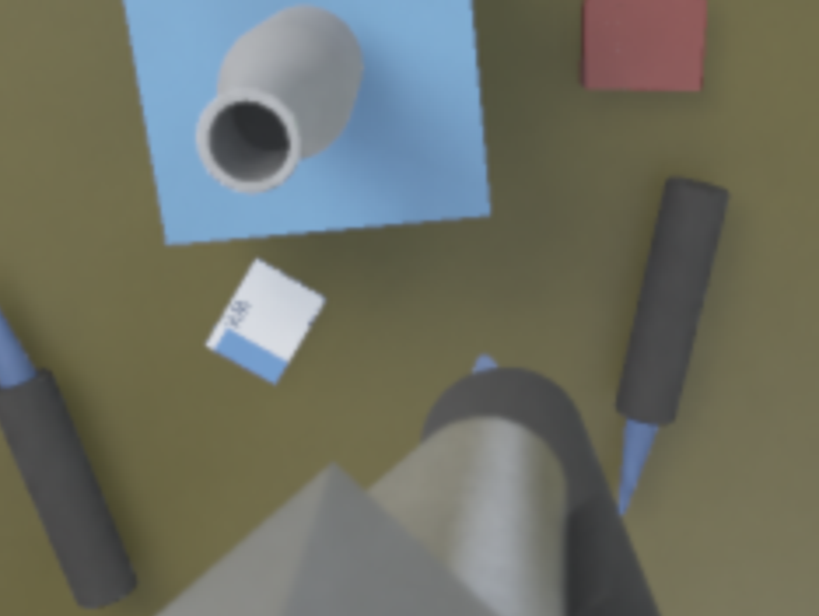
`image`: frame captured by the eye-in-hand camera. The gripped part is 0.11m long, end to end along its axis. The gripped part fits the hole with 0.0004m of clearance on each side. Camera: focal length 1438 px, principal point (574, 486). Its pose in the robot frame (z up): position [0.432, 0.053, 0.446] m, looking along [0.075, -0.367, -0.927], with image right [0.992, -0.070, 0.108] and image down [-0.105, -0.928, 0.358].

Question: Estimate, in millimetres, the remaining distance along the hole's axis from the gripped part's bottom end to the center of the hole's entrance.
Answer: Unclear when looking along the axis: probably 9 to 33 mm. A look from the side would settle it.
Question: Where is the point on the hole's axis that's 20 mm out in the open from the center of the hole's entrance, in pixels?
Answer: (234, 161)
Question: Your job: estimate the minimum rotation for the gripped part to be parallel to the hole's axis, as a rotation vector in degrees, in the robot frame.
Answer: [-1, -1, 0]
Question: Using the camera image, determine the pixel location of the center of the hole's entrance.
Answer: (249, 142)
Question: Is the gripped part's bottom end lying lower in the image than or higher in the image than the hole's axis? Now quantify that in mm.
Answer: Lower, 28 mm
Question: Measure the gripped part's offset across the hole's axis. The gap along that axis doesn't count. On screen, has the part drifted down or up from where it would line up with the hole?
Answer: Down
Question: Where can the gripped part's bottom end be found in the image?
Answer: (484, 362)
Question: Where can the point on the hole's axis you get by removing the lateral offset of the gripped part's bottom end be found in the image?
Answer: (230, 167)
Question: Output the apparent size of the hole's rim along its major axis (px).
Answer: 85 px
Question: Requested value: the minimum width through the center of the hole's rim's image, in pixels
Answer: 79 px
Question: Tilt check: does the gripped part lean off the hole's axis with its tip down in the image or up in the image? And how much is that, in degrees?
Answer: Up, 1°
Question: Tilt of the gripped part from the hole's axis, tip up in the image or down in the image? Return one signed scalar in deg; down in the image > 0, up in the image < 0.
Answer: -1
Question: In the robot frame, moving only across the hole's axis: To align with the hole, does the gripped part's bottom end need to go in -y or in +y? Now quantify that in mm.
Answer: +y, 31 mm
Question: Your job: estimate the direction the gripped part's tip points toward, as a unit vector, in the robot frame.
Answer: [-0.02, 0.01, -1.00]
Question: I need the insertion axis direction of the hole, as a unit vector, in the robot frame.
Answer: [0.00, 0.00, -1.00]
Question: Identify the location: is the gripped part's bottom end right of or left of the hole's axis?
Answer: Right
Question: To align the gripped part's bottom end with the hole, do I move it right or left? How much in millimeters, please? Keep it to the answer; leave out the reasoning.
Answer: Left, 34 mm
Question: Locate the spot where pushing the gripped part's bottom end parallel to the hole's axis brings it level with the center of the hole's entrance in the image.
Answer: (476, 319)
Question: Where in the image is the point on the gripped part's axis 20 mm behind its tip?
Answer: (494, 406)
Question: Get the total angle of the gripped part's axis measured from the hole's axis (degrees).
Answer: 1°
